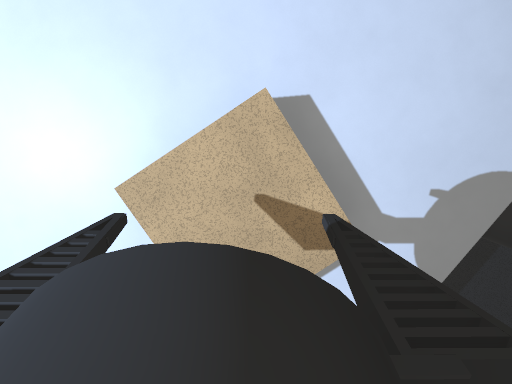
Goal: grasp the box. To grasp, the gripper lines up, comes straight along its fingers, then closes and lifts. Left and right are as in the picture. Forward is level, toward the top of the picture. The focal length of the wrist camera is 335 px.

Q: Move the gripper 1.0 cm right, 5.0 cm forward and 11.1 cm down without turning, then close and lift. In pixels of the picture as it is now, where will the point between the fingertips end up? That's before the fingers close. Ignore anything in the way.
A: (248, 122)

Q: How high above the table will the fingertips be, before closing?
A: 2.3 cm

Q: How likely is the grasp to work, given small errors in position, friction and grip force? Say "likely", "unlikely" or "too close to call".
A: unlikely
